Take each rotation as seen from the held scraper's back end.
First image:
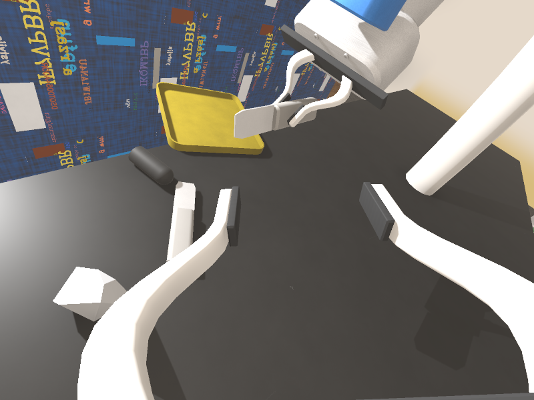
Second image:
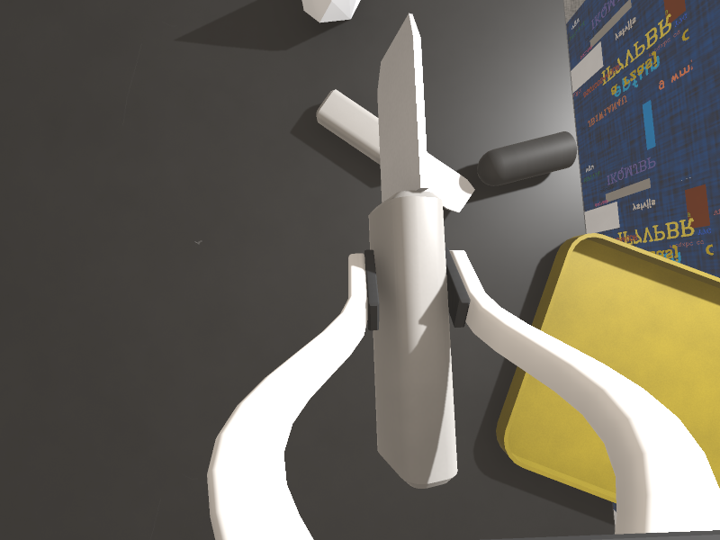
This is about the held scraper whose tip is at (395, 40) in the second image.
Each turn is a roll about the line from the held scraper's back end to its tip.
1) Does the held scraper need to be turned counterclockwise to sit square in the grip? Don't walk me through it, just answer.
yes
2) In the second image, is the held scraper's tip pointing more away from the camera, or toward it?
away
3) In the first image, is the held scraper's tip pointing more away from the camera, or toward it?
toward
